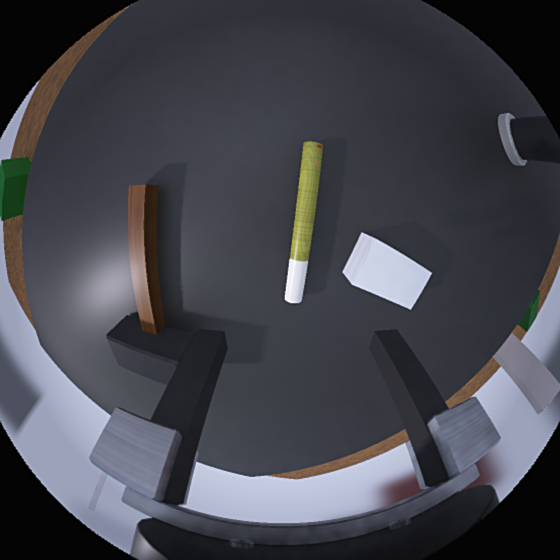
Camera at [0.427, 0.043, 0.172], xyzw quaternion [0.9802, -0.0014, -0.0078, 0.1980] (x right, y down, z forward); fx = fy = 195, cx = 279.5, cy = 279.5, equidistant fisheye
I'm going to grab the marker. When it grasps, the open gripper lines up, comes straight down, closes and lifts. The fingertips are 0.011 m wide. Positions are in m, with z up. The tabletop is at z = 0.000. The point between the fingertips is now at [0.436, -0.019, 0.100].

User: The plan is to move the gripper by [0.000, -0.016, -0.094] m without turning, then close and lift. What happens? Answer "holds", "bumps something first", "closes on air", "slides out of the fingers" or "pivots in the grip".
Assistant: holds

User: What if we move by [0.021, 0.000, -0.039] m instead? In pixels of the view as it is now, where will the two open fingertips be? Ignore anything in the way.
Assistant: [272, 301] and [376, 301]
